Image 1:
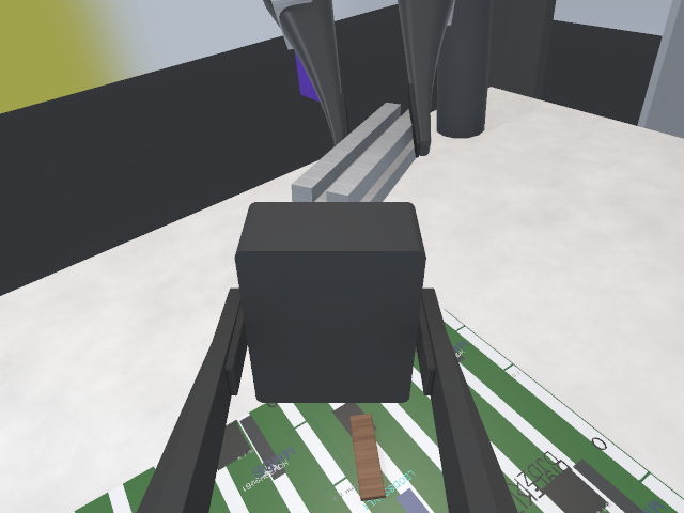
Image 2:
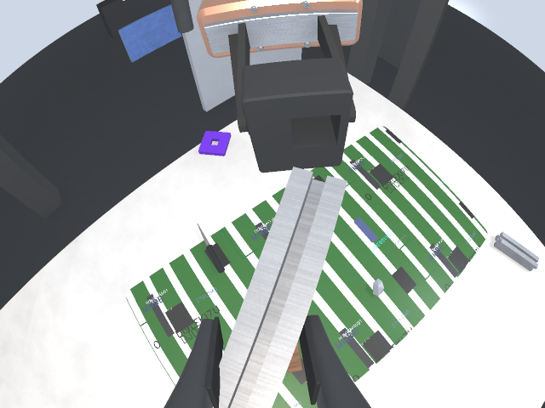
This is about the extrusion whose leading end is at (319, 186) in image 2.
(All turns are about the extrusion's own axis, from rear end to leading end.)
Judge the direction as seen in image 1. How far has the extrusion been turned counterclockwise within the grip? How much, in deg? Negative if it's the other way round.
-10
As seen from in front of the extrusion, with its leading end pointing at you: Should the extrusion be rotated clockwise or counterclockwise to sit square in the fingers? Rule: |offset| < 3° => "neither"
Counterclockwise
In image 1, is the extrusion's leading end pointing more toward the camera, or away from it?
Toward
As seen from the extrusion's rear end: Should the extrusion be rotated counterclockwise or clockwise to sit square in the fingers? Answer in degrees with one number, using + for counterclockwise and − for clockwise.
-10
